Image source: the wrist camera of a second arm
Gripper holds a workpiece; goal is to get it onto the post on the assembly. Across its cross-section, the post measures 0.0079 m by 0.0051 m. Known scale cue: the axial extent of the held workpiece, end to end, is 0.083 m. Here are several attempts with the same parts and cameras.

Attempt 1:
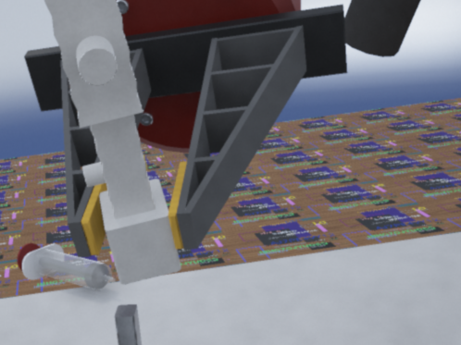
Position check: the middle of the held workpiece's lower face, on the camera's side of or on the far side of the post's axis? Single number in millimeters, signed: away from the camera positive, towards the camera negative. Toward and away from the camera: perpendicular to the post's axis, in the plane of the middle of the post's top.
4.4
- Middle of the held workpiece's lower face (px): (146, 257)
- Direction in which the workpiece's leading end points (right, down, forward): [0.21, 0.78, 0.58]

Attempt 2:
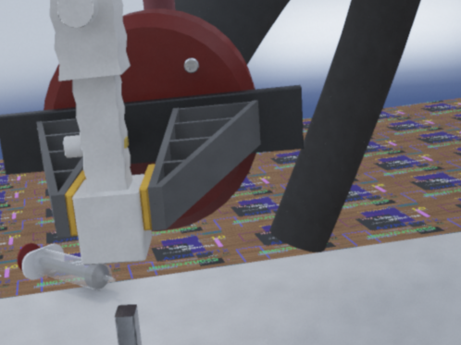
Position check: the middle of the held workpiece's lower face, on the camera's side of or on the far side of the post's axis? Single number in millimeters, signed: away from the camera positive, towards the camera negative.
0.0
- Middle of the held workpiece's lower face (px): (118, 250)
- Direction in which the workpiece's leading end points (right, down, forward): [0.11, 0.93, 0.34]

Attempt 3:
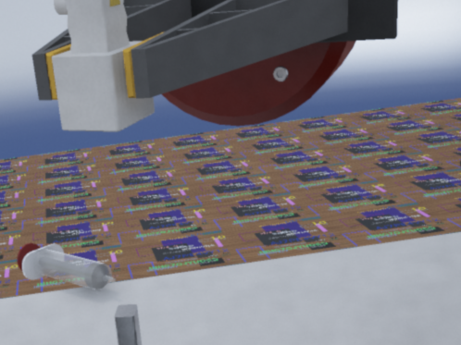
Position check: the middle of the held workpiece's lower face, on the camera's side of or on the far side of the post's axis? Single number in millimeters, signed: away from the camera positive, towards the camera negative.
-0.2
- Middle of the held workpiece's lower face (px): (109, 121)
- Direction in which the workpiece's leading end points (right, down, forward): [0.11, 0.91, 0.40]

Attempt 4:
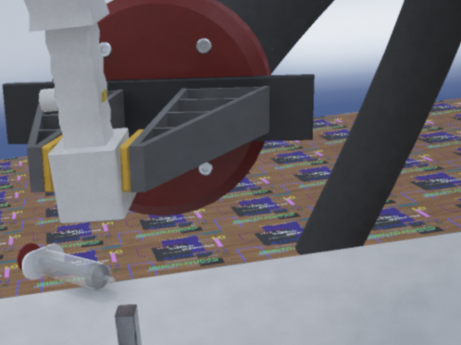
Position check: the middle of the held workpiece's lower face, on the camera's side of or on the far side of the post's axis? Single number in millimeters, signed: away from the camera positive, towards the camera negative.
-1.9
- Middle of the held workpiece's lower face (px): (99, 207)
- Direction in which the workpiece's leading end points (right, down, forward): [0.13, 0.90, 0.41]

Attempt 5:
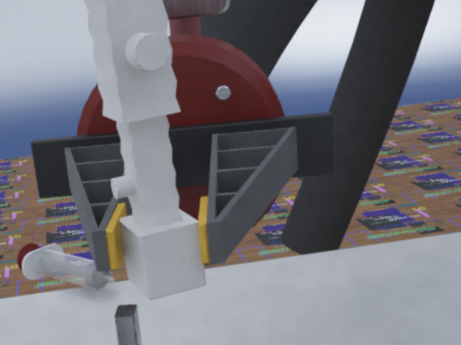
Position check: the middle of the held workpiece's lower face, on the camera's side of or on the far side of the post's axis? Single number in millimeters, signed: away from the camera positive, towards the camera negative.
2.5
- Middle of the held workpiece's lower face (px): (166, 281)
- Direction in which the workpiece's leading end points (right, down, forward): [0.16, 0.92, 0.35]

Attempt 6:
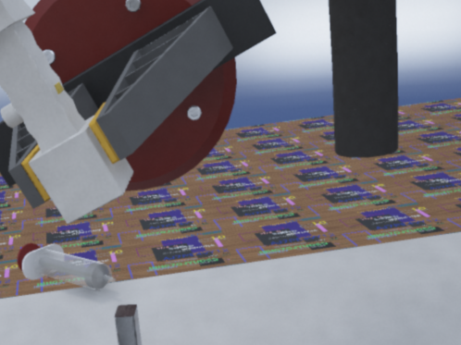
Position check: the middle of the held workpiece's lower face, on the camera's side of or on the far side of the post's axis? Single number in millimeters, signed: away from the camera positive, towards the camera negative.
-3.8
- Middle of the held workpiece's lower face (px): (101, 197)
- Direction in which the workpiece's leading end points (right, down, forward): [0.51, 0.81, 0.28]

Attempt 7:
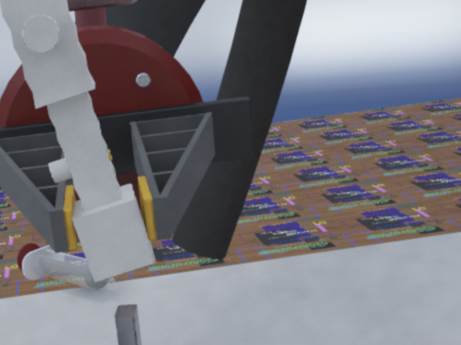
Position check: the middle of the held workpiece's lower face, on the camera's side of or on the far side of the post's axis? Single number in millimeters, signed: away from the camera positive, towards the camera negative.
0.9
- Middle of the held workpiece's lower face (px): (123, 262)
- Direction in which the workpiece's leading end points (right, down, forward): [0.31, 0.90, 0.31]

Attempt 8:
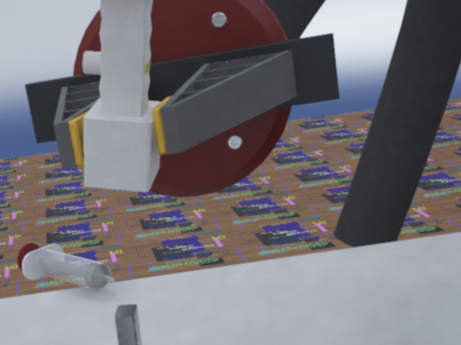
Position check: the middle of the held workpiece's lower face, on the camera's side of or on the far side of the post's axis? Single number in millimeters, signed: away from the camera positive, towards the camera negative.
1.7
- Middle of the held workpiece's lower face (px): (122, 176)
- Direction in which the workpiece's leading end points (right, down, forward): [-0.03, 0.89, 0.46]
